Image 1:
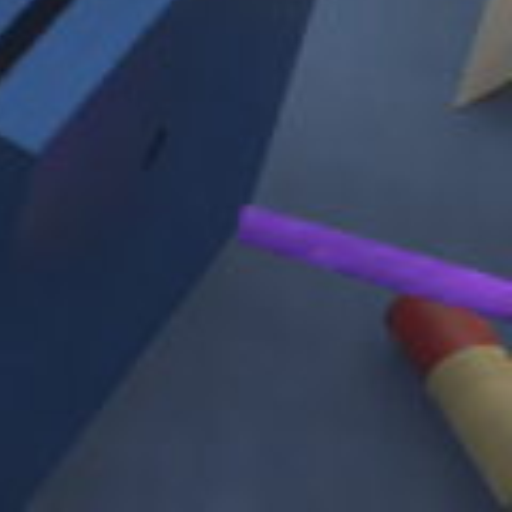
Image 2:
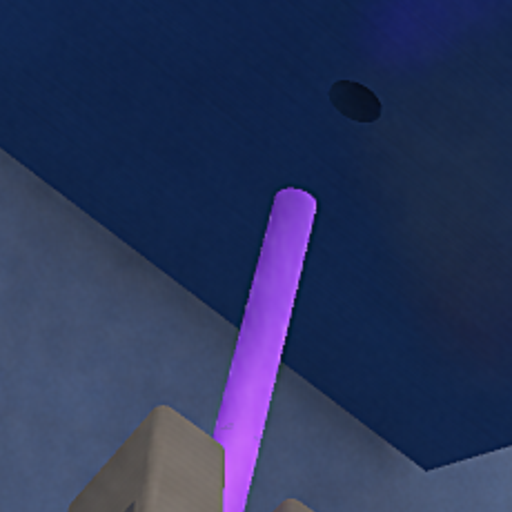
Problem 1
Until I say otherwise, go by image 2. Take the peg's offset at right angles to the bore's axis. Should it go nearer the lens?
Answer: Yes
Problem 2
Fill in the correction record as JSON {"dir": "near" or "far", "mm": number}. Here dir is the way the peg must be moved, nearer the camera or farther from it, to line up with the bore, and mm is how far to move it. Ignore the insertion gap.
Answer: {"dir": "near", "mm": 5}
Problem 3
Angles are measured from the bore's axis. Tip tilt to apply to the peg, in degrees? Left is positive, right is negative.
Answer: -12.7°
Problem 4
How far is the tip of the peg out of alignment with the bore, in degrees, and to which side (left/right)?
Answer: 12.7 degrees, left
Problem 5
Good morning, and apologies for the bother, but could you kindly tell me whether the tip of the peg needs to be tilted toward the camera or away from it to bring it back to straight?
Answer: Toward
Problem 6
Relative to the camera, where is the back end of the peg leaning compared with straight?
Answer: Toward the camera
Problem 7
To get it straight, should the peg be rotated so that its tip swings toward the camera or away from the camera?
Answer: Toward the camera
